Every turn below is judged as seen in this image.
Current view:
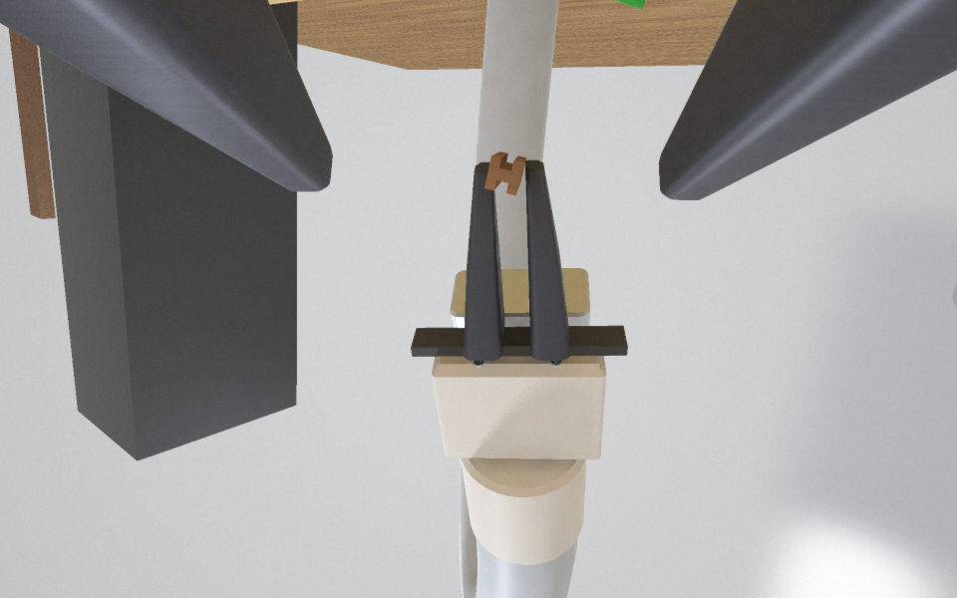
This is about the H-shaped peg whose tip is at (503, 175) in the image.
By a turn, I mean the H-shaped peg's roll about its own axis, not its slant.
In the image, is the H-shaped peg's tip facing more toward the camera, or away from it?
Toward
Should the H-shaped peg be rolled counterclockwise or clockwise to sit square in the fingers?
Counterclockwise
